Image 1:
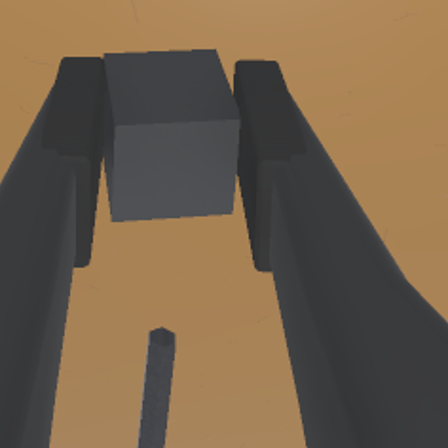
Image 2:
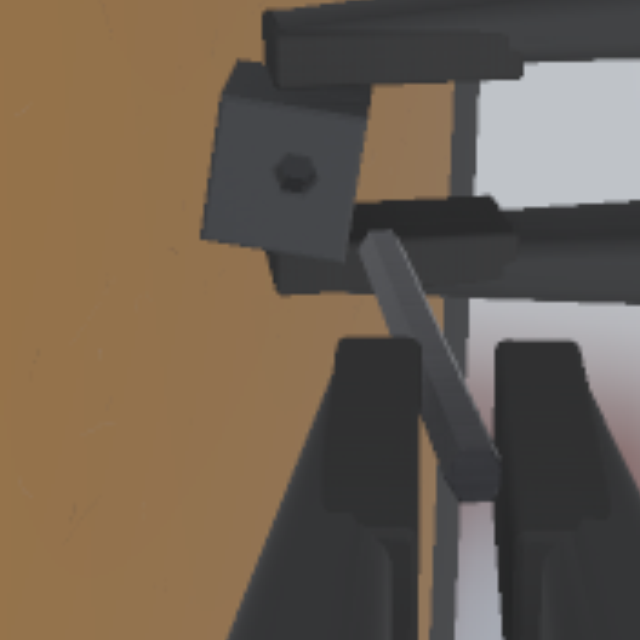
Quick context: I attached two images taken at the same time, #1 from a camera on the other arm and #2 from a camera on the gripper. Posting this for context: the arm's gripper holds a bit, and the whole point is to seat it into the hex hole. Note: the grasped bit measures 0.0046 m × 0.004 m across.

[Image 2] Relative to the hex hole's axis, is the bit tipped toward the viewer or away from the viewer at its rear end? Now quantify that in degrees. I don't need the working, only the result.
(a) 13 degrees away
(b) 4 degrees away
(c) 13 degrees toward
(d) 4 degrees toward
d
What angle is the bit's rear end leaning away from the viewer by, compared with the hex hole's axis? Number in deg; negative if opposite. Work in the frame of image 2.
-4
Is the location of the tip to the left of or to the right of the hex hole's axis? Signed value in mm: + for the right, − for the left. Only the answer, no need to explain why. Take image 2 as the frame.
10.3
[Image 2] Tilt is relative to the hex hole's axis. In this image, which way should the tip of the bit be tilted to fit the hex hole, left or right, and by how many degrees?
Right, 9 degrees
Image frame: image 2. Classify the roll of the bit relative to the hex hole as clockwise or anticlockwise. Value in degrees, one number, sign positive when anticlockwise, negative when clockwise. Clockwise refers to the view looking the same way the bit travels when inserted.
9
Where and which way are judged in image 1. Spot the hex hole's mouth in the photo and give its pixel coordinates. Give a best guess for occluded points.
x=158, y=185
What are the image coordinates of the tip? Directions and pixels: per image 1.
x=162, y=336
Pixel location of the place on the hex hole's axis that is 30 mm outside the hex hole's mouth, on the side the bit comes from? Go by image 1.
x=149, y=329
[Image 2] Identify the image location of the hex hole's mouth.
x=294, y=175
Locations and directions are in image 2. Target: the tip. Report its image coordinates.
x=380, y=248
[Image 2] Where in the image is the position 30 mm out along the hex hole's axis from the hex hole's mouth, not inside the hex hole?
x=267, y=273
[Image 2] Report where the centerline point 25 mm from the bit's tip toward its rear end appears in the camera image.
x=418, y=338
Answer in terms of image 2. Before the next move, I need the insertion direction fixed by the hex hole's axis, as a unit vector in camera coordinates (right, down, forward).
[0.04, -0.21, 0.98]
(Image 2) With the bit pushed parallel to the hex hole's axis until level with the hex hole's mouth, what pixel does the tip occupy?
x=385, y=189
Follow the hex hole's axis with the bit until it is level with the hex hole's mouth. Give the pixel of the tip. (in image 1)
x=169, y=239
